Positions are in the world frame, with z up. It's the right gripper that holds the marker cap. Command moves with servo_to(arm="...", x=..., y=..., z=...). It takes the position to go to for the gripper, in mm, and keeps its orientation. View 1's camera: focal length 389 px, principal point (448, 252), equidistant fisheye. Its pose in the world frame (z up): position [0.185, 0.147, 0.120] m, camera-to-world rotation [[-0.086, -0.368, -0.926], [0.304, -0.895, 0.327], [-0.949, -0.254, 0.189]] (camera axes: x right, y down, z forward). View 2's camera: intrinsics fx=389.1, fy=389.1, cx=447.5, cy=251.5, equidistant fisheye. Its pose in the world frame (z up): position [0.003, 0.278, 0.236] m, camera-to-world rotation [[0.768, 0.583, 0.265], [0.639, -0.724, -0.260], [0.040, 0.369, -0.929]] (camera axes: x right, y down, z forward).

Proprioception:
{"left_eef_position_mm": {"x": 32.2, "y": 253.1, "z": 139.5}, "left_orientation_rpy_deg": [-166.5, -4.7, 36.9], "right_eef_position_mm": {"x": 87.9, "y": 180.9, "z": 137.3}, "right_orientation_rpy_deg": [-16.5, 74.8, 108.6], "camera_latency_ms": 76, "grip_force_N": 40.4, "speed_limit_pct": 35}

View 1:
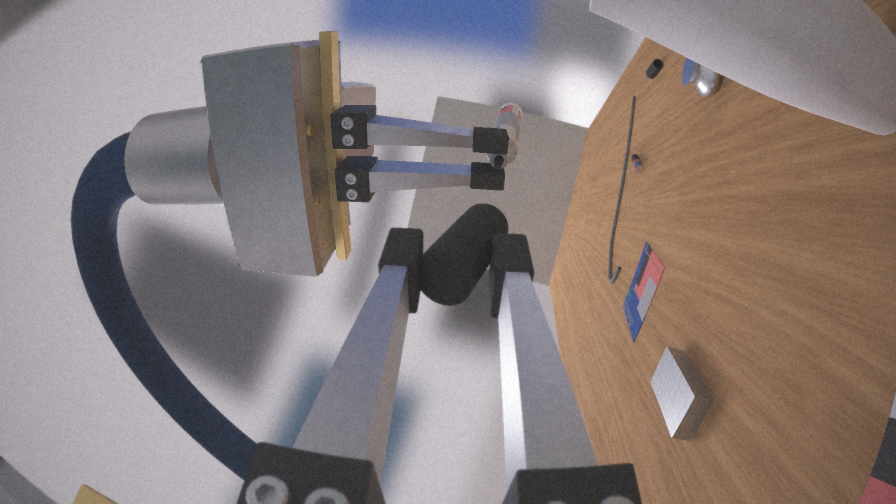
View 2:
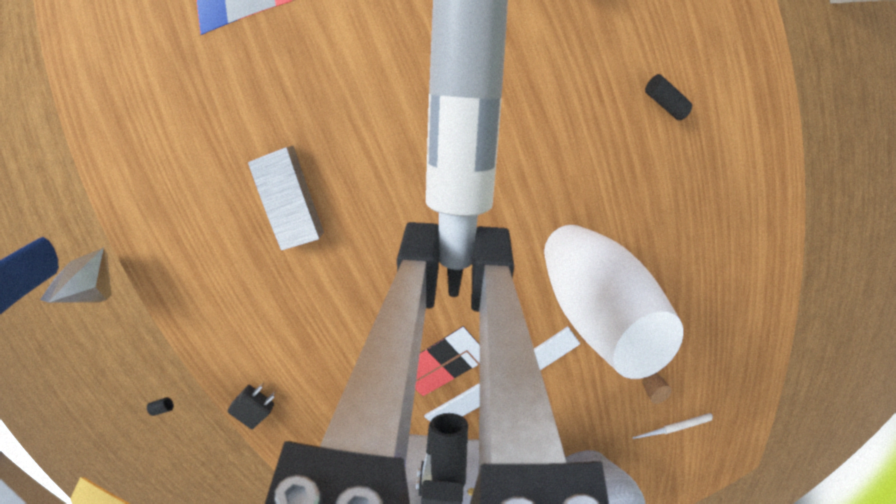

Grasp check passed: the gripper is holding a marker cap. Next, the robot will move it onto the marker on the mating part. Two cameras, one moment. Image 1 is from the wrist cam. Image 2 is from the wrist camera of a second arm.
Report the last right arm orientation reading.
[-16.5, 74.8, 108.6]
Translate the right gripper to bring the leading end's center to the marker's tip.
servo_to(arm="right", x=50.3, y=227.6, z=144.7)
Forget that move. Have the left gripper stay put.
servo_to(arm="left", x=32.2, y=253.1, z=139.5)
